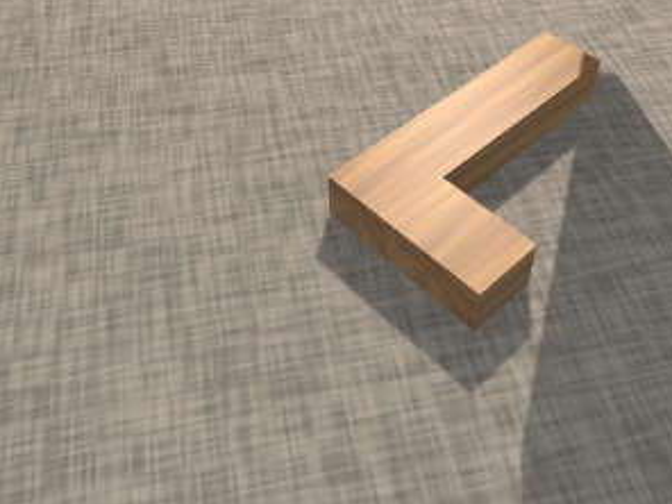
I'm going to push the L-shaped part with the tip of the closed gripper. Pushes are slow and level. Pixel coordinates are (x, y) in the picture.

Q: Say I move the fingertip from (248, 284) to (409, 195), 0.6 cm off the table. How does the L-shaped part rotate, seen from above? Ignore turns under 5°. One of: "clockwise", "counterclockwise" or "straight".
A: straight
